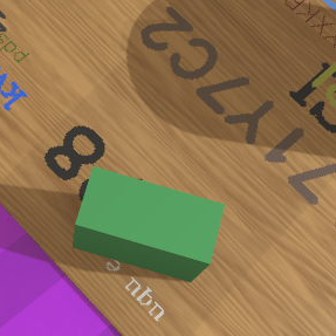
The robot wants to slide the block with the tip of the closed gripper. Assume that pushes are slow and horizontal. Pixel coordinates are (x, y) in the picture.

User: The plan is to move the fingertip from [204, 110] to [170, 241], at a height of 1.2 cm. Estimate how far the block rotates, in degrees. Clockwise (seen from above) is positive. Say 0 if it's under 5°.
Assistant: 61
